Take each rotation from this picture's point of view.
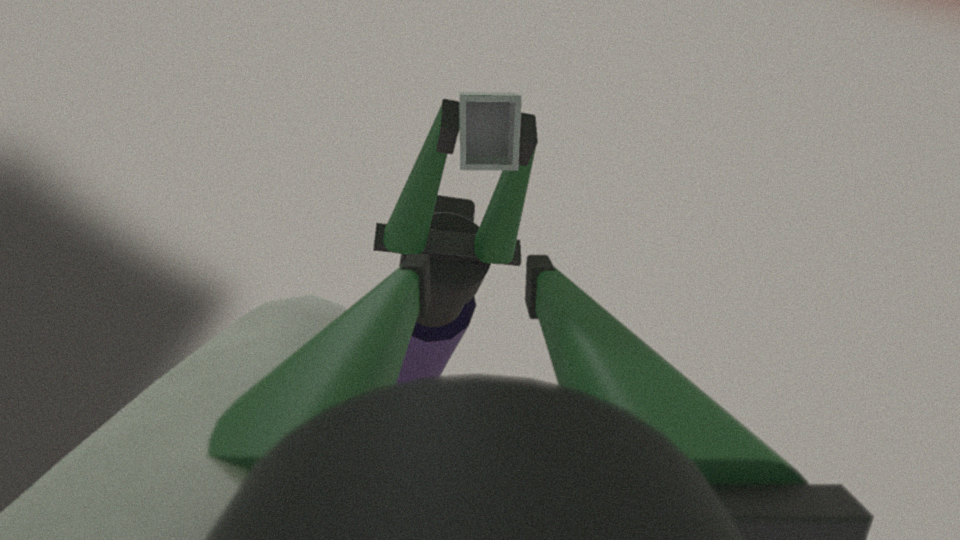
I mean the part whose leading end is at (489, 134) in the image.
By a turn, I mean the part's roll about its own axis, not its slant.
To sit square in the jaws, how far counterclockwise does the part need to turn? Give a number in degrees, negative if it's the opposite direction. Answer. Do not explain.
-9

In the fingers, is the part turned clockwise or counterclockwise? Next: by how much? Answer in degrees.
Counterclockwise, 9°

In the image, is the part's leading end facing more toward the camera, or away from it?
Toward
